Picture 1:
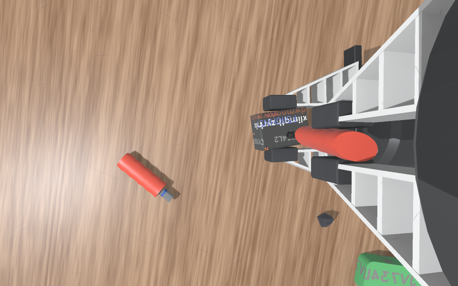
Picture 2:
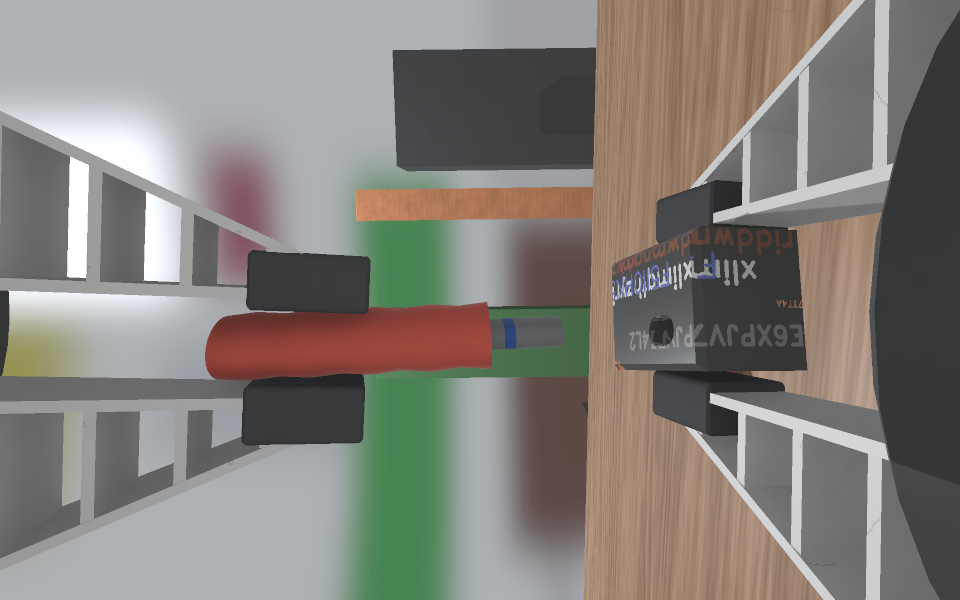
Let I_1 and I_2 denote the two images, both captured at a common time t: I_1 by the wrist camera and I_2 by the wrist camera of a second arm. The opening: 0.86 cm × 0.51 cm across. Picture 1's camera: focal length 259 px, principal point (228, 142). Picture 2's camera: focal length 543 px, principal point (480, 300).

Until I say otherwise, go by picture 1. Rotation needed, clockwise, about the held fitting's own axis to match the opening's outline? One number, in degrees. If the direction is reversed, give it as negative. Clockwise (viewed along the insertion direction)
-22.6

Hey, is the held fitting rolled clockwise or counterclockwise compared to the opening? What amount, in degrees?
22.6° clockwise

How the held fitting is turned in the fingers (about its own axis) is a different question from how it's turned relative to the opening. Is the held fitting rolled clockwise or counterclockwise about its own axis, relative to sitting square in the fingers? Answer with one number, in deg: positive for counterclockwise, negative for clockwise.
-13.8

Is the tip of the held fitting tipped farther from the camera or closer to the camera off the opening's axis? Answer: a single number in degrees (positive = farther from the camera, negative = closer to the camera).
7.9

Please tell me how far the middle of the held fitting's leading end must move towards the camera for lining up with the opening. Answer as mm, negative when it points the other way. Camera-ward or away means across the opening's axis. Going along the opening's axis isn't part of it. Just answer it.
-2

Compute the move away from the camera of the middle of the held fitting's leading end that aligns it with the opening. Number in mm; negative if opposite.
2
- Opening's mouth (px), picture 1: (292, 134)
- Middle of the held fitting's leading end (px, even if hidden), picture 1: (302, 135)
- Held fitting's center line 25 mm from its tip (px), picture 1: (318, 138)
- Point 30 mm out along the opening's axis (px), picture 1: (315, 134)
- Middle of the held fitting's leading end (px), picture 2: (560, 330)
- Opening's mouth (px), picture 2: (660, 330)
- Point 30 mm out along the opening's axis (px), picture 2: (503, 329)
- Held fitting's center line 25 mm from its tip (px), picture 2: (423, 337)
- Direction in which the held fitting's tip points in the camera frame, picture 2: [1.00, -0.04, 0.04]
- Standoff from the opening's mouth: 19 mm
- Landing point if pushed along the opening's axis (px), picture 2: (655, 331)
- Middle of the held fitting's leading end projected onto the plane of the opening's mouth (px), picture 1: (290, 135)

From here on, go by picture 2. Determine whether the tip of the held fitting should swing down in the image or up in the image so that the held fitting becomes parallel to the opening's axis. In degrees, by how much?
3.1° down

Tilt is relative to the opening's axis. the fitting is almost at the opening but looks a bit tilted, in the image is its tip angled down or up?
its tip is angled up.
